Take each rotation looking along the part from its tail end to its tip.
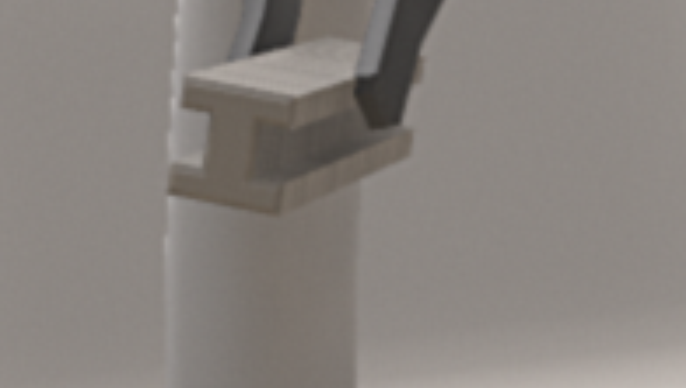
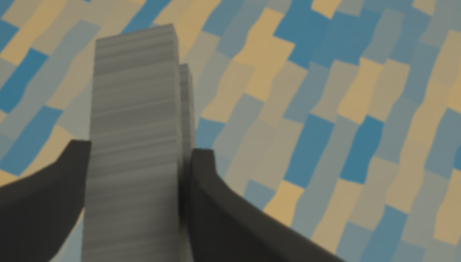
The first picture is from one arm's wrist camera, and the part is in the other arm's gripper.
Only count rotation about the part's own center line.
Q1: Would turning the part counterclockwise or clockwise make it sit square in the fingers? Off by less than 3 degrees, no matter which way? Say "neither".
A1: clockwise

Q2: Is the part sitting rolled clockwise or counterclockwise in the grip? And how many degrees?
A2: 17 degrees counterclockwise

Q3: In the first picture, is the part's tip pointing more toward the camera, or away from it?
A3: toward
